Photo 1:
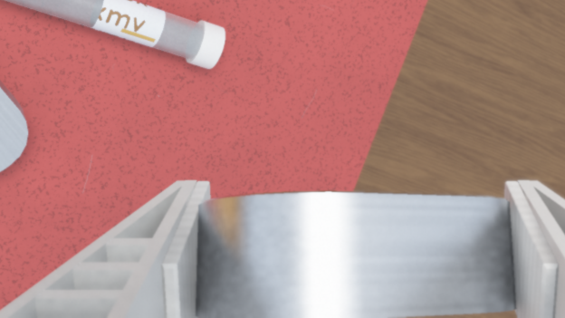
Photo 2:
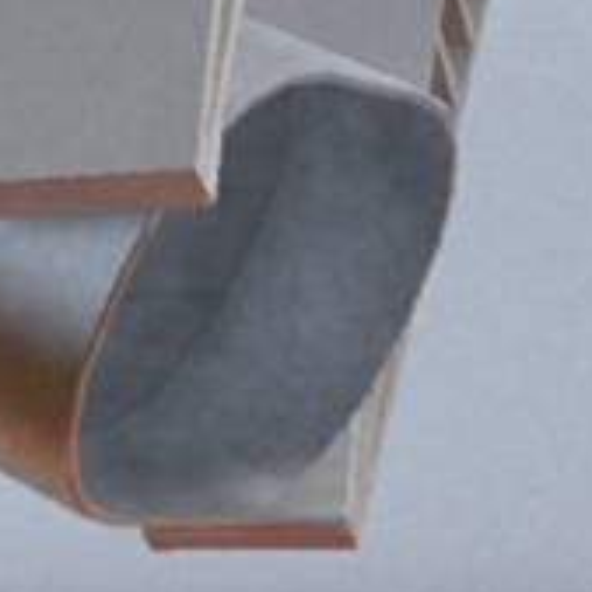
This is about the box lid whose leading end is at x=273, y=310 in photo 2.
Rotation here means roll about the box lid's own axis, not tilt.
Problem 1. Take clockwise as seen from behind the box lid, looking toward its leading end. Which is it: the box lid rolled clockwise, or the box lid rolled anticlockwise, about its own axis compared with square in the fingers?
Clockwise
